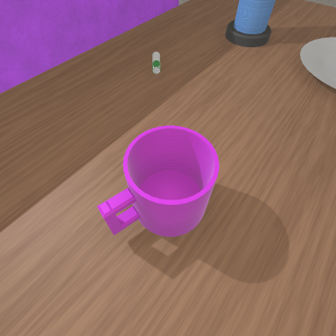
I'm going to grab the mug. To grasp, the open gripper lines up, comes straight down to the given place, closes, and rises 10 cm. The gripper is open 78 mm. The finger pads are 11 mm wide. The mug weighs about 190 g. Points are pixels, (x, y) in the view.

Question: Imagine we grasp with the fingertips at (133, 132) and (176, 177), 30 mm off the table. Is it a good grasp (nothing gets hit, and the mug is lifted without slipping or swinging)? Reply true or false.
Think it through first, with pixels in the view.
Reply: Way in: clear.
The fingers overlap it by 45 mm from their tips.
Width at the pads: 6 mm
Once gripped, the pads press on it about 10° from head-on.
Weight: about 190 g
Center of mass: (165, 189), 39 mm horizontally from the middle of where it's gripped
The pads can hold that.
Answer: true
